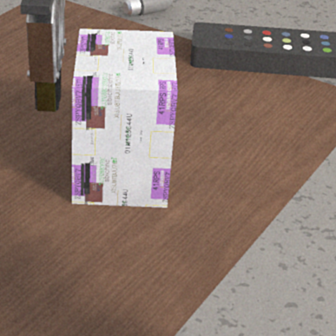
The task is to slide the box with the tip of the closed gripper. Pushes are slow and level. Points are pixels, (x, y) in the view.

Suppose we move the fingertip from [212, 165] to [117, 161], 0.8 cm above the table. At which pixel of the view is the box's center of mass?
[122, 117]

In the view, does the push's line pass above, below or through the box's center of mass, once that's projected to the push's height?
Through it

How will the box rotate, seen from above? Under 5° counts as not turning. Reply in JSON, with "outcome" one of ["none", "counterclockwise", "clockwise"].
{"outcome": "none"}
